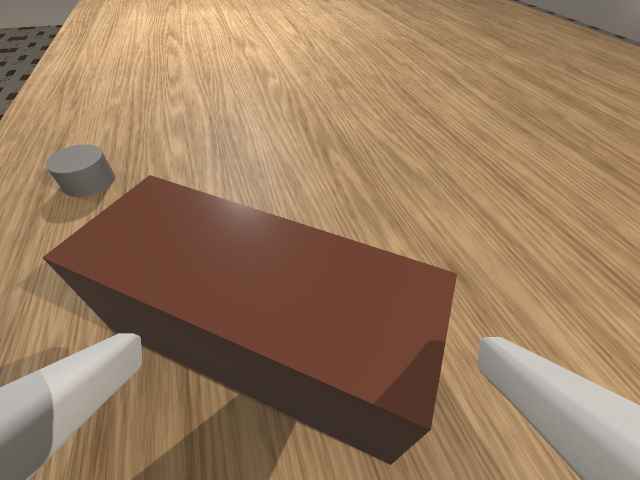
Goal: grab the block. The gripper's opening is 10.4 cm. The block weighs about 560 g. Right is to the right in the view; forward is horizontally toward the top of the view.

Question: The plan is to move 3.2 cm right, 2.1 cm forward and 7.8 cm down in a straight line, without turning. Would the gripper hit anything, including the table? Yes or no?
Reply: Yes
